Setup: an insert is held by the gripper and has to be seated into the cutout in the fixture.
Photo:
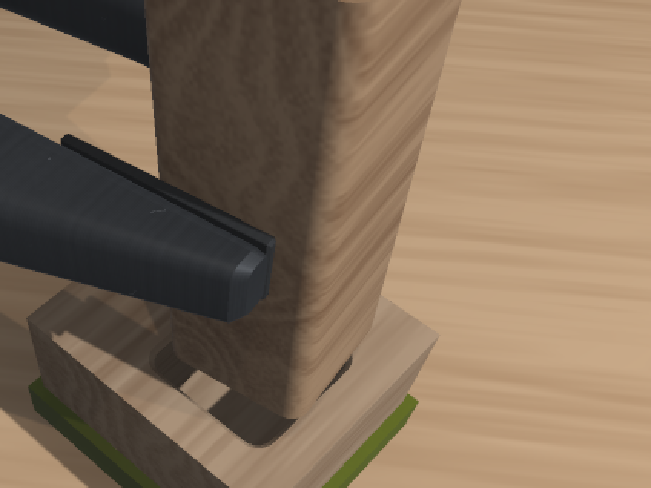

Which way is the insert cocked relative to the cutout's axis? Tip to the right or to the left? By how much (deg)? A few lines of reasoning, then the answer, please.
Tip at (272, 335)
50 mm back along its center line: (301, 43)
If it were straight, that would be at (334, 56)
The difference has a component of 35.6 px to the left
At about 9.42 px/mm, that's 35.6 / 9.42 = 3.8 mm
Its upper end leans asin(3.8 / 50) = 4° that way, so its tip points to the right
Answer: Right, 4 degrees
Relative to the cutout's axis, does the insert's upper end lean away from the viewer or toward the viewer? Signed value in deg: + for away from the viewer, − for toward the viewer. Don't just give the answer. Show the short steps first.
If it were straight, the insert would be seen about 37° from end-on
It's seen about 39° from end-on
Its upper end leans 39 - 37 = 2° away from the viewer, so its tip points toward the viewer
Answer: 2
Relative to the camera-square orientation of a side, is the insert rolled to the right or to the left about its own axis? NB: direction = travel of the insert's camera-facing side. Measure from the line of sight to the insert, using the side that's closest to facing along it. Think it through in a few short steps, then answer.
Across its tip, its midline runs from (210, 303) to (339, 370)
Square to the camera, that would run from (197, 329) to (350, 341)
So it's rolled about 28° to the left
Answer: Left
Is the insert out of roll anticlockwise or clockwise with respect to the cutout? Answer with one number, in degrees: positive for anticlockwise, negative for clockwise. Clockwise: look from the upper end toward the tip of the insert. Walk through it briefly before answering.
Across its tip, its midline runs from (210, 303) to (339, 370)
Matched to the cutout, that would run from (215, 297) to (334, 376)
So it's rolled about 7° anticlockwise
Answer: 7
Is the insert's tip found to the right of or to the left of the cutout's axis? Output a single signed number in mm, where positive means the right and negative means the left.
2.9
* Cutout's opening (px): (250, 357)
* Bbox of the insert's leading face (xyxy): [166, 257, 378, 425]
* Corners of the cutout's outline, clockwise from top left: (146, 359), (243, 275), (354, 355), (259, 450)
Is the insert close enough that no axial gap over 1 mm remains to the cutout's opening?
No
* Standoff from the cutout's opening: 7.6 mm
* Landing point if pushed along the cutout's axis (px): (266, 361)
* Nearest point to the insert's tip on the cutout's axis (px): (255, 331)
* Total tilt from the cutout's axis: 5 degrees
